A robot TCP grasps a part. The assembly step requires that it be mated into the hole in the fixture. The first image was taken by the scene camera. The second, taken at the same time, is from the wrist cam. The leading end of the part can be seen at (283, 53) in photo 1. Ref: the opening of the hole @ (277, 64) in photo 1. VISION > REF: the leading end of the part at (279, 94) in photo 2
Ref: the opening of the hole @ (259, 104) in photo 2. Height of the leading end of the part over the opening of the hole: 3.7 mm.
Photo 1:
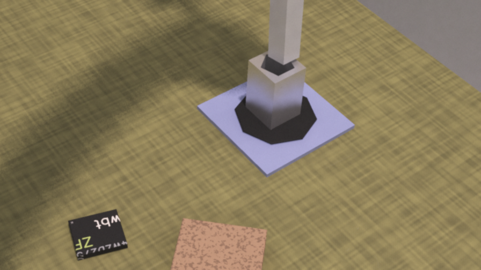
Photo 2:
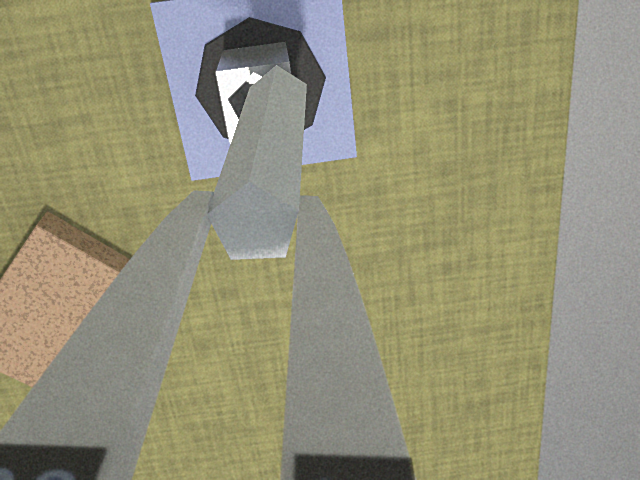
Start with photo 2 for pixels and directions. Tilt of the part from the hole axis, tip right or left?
right
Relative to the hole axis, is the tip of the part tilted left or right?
right
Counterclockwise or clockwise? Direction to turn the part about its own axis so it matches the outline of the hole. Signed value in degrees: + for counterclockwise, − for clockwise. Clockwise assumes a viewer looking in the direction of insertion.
3.8
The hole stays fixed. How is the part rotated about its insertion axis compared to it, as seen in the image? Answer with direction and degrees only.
clockwise 3.8 degrees
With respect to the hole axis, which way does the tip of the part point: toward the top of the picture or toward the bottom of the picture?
up
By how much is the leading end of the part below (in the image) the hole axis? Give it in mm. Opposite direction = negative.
-4.9
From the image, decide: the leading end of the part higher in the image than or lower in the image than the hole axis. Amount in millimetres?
higher, 4.9 mm
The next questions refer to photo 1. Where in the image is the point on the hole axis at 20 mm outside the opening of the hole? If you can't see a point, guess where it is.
(279, 43)
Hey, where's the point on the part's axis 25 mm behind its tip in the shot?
(285, 29)
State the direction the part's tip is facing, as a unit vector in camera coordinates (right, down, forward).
[0.00, 0.62, 0.78]
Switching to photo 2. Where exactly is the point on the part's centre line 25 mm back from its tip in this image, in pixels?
(275, 114)
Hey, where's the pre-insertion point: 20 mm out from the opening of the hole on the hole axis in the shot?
(258, 117)
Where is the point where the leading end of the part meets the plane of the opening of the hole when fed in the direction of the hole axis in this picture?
(278, 92)
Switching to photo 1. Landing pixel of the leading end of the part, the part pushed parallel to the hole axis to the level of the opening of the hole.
(283, 56)
